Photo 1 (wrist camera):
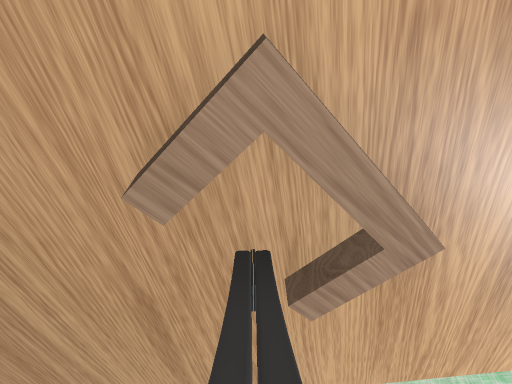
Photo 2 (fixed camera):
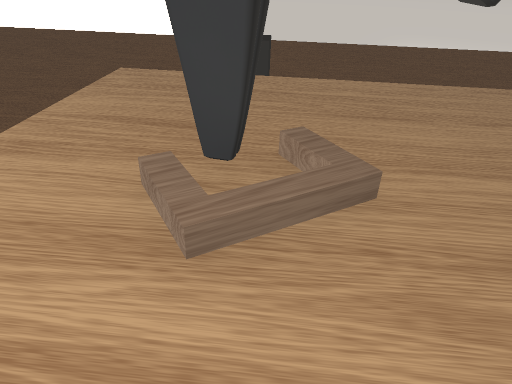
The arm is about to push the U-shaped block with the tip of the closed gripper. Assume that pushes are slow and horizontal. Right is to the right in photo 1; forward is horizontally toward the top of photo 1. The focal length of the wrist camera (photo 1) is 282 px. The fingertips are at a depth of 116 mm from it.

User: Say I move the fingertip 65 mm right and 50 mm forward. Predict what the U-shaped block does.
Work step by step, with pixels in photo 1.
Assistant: The push goes from [252, 262] to [456, 148].
In photo 1, it goes mostly right.
The center of mass is at [310, 199].
The push's line passes below the center of mass.
Pushing right, below the center of mass, turns it counterclockwise.
Answer: It slides, and turns counterclockwise by about 20° (seen from above).

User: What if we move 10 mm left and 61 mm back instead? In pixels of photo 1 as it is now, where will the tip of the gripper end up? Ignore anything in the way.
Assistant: [235, 344]

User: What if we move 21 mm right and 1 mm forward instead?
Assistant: [304, 260]

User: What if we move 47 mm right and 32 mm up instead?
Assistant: [401, 335]

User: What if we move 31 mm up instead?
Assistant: [254, 334]
